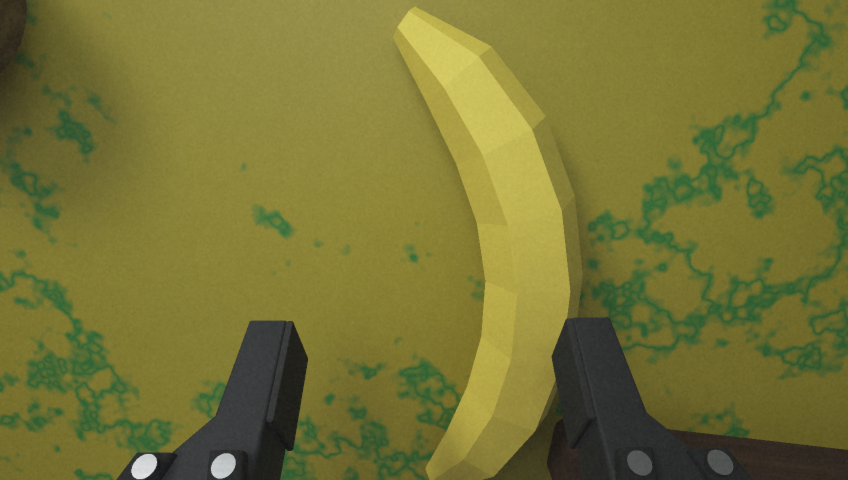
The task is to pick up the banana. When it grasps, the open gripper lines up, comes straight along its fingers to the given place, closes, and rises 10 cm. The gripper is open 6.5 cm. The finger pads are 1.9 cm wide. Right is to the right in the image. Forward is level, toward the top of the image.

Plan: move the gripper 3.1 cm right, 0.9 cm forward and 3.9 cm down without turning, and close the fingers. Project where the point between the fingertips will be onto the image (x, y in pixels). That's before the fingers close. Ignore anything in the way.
[524, 259]

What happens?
It's held firmly, and lifts cleanly.

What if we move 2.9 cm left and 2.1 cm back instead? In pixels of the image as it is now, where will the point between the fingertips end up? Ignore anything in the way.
[320, 412]

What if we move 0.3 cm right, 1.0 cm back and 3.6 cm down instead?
[436, 319]

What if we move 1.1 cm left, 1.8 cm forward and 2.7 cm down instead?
[392, 242]

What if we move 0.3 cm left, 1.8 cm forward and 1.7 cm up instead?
[415, 296]

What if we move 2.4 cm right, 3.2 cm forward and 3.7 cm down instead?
[507, 193]

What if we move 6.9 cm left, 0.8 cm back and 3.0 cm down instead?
[213, 320]

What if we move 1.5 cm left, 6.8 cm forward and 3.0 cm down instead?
[374, 69]
